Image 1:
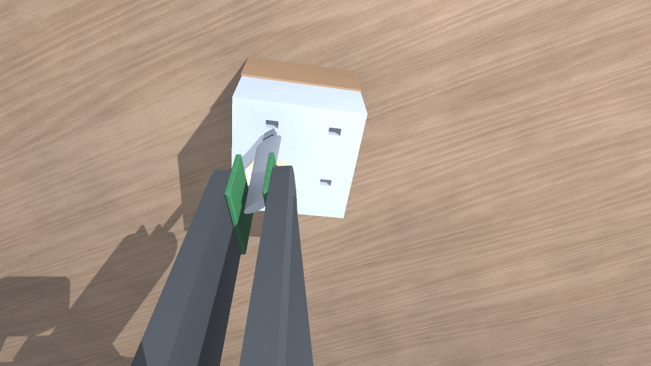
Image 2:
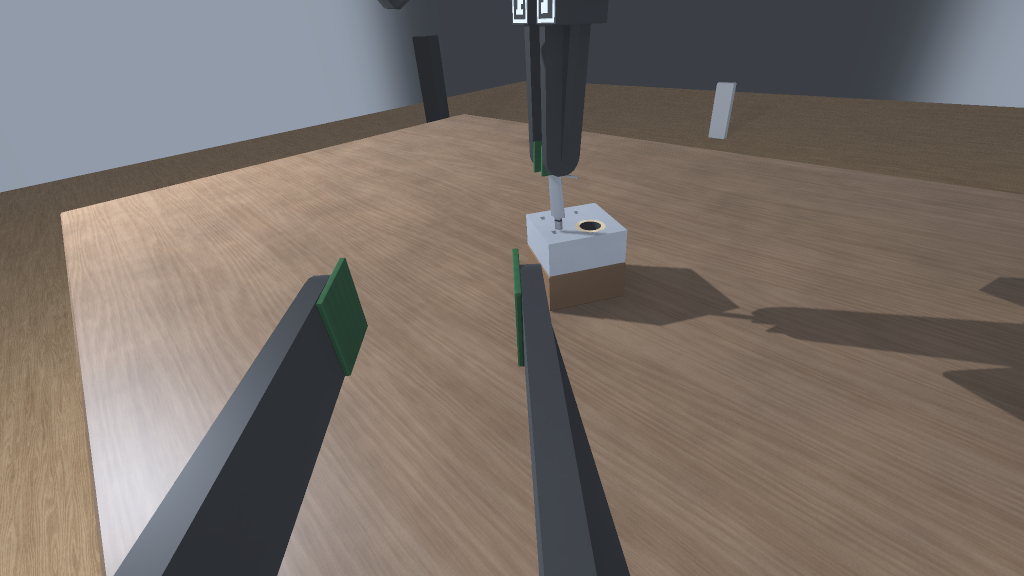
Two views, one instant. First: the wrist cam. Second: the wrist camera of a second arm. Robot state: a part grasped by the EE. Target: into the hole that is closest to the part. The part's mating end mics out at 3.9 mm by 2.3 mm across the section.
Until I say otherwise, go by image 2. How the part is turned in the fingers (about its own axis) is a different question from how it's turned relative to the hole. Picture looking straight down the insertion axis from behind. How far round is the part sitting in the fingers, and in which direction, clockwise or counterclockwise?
26° counterclockwise

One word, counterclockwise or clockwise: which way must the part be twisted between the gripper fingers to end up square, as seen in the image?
clockwise

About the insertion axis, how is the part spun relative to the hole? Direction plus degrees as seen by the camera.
CCW 37°

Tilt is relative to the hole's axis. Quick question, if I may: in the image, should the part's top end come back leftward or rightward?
It should come back 3° rightward.

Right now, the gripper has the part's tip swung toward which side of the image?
Right

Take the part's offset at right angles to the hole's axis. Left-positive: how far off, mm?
-3 mm

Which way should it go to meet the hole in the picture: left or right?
Left

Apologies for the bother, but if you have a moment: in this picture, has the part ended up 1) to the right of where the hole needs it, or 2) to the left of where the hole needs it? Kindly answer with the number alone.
1

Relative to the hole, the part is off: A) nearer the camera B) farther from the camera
B

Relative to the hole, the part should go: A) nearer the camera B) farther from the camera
A
